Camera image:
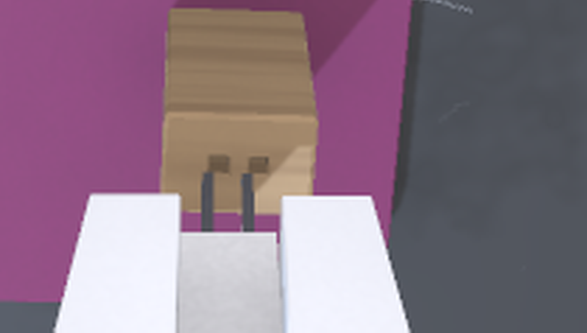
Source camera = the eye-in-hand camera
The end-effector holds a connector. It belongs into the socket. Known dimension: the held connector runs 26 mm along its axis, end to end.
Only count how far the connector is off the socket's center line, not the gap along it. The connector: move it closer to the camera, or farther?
Closer
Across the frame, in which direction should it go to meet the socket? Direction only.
right
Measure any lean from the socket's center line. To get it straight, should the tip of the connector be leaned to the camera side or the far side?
Lean it 6° to the far side.
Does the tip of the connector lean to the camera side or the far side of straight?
It leans to the camera side, by 6°.
